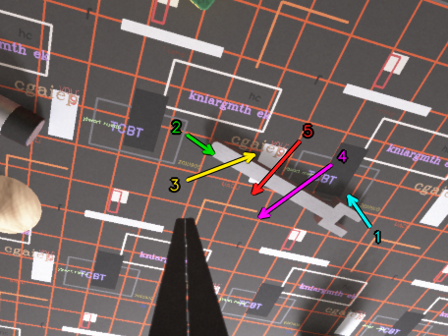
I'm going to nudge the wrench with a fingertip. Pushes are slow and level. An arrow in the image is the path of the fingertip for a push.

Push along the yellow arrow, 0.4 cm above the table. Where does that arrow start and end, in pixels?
From [187, 180] to [253, 154]

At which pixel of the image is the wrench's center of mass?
[291, 190]

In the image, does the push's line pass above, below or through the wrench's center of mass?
Above it

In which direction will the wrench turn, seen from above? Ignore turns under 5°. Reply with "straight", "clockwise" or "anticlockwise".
clockwise
